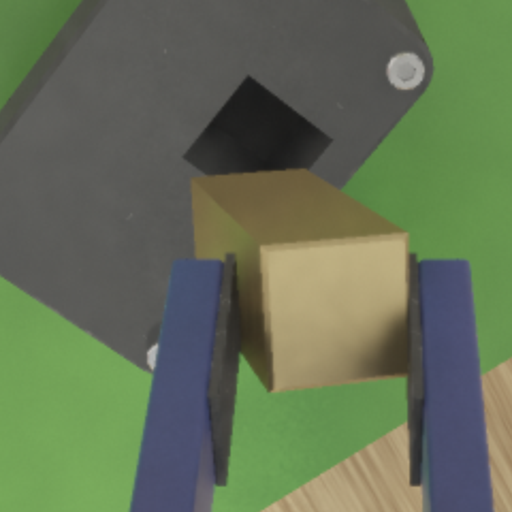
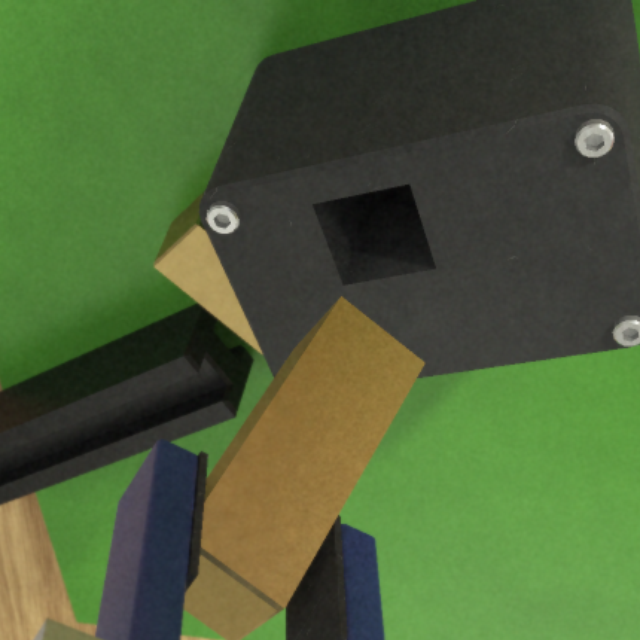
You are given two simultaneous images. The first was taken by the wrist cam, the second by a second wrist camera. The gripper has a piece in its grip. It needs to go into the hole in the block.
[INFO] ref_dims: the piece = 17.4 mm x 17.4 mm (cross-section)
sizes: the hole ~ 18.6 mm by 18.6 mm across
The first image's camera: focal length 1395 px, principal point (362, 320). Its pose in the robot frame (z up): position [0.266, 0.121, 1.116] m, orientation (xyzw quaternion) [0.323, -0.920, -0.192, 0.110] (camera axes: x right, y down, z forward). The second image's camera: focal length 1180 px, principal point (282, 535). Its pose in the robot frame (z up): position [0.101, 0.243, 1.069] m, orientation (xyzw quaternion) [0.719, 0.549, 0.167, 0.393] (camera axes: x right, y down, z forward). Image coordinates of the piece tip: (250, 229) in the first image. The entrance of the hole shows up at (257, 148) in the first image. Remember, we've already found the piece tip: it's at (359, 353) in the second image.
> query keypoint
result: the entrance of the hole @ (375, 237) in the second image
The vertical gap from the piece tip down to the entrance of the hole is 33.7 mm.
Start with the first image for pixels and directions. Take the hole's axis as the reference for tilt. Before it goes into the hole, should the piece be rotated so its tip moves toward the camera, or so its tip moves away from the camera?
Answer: It should be rotated so its tip moves toward the camera.
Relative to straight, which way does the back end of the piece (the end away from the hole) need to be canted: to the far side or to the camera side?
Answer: Far side
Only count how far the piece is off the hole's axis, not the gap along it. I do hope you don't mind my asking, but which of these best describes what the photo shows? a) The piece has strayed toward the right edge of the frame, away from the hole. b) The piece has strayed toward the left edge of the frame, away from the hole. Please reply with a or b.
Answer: b
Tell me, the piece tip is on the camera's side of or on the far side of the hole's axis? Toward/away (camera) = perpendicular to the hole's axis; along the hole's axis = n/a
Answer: far side
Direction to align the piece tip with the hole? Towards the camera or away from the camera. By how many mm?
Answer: towards, 1.6 mm
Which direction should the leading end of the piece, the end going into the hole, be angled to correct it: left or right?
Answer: right
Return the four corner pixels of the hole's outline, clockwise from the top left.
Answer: (248, 74), (333, 140), (267, 219), (181, 157)
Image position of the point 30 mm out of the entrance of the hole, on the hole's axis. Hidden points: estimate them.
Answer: (259, 210)
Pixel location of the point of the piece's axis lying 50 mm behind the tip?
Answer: (331, 306)
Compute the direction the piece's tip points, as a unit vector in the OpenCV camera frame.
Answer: [-0.27, -0.24, 0.93]
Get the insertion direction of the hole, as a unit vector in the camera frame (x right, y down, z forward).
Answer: [-0.08, -0.42, 0.90]
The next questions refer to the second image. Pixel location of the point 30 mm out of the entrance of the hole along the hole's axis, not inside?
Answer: (350, 340)
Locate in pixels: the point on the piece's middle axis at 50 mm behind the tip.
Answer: (220, 575)
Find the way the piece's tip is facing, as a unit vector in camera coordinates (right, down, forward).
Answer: [0.43, -0.72, 0.54]
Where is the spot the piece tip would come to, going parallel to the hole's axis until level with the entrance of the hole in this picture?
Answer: (386, 235)
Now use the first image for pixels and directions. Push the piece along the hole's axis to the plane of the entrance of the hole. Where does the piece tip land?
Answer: (249, 158)
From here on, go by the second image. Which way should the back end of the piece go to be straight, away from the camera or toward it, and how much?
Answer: Toward the camera, 5 degrees.
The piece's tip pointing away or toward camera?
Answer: toward
